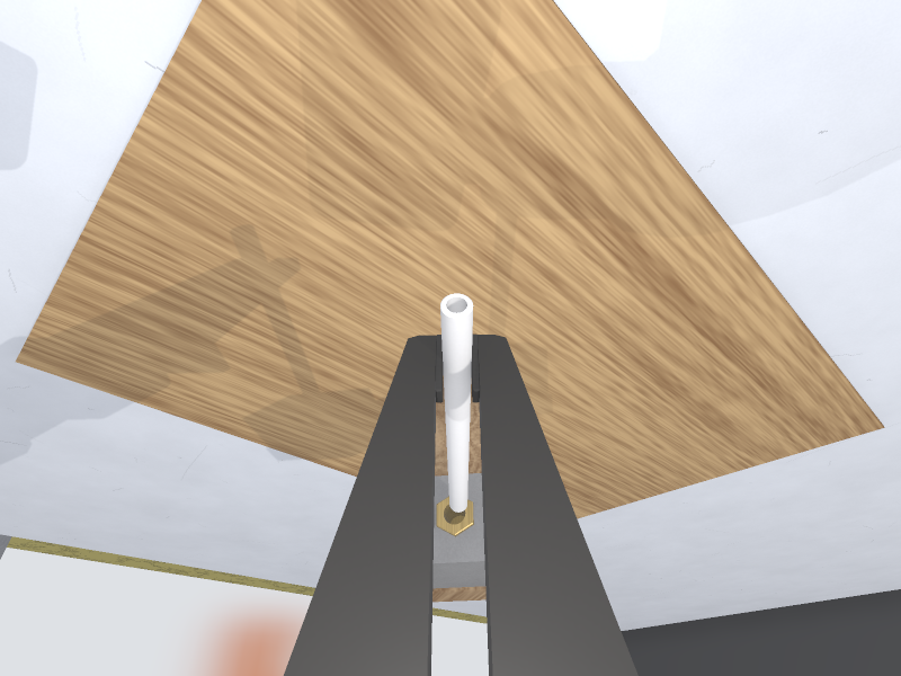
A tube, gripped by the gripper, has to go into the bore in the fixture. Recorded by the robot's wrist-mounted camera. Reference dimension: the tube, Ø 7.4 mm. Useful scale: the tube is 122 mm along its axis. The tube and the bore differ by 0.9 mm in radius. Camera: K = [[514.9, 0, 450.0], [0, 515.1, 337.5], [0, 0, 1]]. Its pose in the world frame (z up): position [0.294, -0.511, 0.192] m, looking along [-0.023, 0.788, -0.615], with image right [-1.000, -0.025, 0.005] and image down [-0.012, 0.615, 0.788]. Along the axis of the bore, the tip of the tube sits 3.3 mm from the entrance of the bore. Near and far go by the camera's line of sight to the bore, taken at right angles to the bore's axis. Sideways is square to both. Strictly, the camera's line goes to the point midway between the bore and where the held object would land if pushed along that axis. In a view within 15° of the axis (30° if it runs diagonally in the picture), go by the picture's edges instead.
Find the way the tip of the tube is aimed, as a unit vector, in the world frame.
[-0.04, 1.00, 0.00]

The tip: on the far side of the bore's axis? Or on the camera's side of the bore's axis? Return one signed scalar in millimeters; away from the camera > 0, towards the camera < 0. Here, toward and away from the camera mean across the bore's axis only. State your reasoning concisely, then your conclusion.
Tip at (458, 503), bore at (454, 513)
Gap along the axis ≈ 3.3 mm
Pushed straight in, it lands at (459, 506)
Its miss has a component of 4.2 px away from the camera
Scale that way ≈ 2.36 px/mm
Offset = 4.2 / 2.36 = 1.8 mm
So: 1.8

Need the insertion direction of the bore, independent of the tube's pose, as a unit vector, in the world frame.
[-0.18, 0.98, 0.00]

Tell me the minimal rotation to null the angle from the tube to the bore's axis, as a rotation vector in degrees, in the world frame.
[0, 0, 8]

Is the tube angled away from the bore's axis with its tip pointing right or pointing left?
Left

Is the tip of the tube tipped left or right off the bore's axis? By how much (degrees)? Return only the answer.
Left, 8°
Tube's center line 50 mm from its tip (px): (458, 448)
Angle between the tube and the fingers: 90°
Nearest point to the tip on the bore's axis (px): (453, 510)
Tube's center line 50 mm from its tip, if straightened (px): (436, 450)
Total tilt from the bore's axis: 8°
